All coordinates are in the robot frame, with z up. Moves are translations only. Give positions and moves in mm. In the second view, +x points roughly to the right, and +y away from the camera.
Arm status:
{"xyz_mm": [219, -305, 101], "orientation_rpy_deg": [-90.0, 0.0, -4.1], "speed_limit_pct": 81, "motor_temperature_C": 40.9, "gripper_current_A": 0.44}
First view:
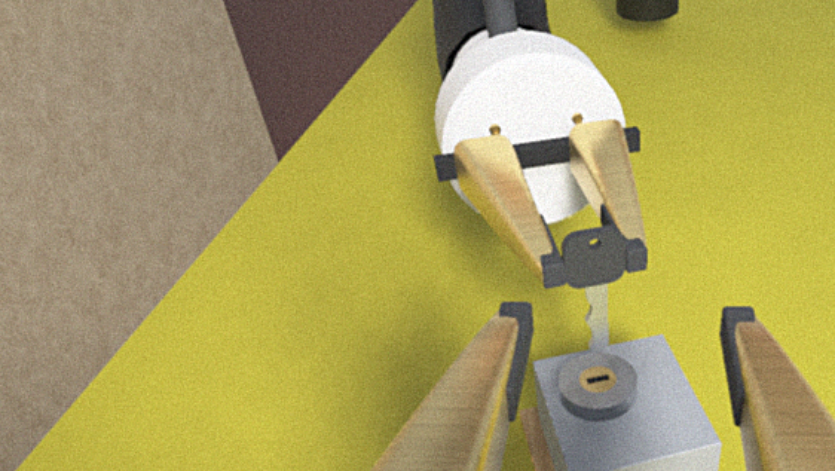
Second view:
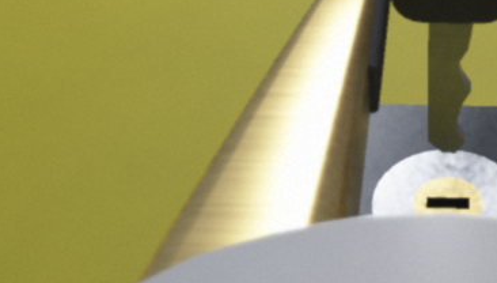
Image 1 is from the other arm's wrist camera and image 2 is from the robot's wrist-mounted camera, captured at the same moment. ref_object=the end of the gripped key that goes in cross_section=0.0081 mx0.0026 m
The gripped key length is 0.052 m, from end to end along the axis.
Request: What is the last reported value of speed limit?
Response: 81%

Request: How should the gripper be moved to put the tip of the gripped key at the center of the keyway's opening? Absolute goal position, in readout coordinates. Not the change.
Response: [219, -305, 86]

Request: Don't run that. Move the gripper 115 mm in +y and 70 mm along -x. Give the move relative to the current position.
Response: [-70, 115, 0]
